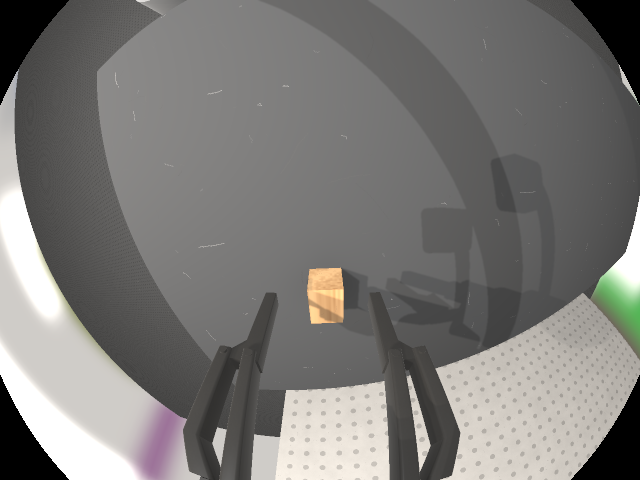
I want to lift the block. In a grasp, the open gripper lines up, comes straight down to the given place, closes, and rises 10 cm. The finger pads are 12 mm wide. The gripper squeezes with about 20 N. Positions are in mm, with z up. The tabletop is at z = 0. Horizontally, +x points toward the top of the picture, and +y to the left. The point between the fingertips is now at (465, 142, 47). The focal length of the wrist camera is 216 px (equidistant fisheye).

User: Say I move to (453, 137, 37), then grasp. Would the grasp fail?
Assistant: Yes

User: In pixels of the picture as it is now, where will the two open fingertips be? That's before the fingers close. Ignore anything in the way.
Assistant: (286, 303) and (369, 302)

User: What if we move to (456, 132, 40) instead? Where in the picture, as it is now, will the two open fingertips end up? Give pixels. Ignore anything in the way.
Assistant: (292, 303) and (377, 302)

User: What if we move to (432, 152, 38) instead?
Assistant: (271, 320) and (348, 321)

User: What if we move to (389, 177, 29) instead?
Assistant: (256, 340) and (319, 344)
